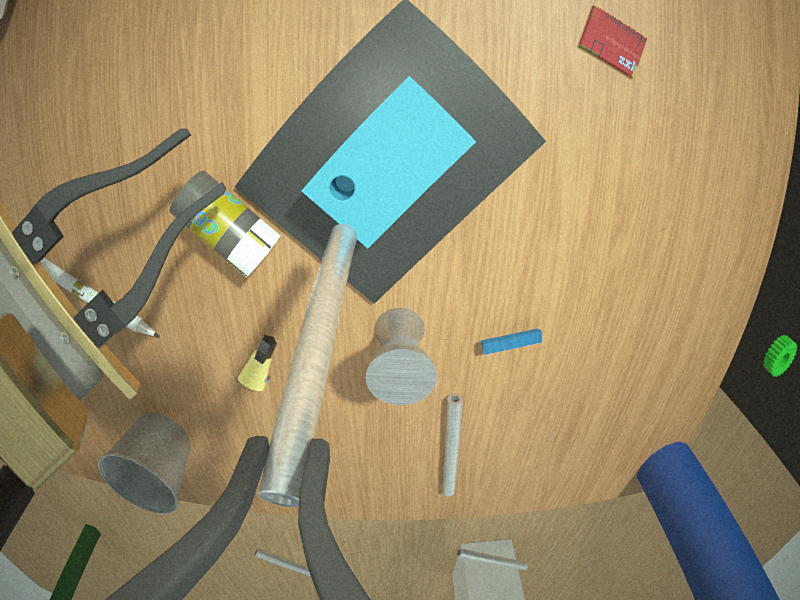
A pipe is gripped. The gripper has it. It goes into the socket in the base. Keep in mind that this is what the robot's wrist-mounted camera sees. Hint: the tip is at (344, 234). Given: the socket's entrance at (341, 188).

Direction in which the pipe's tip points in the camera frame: [0.05, -0.68, 0.73]

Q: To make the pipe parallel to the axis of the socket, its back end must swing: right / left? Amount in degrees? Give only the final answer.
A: Right, 3.9 degrees
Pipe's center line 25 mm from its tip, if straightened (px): (335, 259)
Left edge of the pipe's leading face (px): (331, 234)

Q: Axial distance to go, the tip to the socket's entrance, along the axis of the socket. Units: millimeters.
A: Hard to tell when looking along the axis: roughly 15 to 32 mm. A side view would settle it.

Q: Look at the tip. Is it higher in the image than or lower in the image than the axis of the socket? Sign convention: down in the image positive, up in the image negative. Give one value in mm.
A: 13.7

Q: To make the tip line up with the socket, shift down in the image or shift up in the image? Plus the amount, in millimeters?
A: Up, 13.7 mm
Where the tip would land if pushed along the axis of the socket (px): (348, 221)
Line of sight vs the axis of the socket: 13.0 degrees

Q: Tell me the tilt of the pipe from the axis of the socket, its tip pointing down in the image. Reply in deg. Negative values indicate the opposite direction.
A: -16.2

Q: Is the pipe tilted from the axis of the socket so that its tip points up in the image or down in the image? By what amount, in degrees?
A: Up, 16.2 degrees
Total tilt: 16.7 degrees
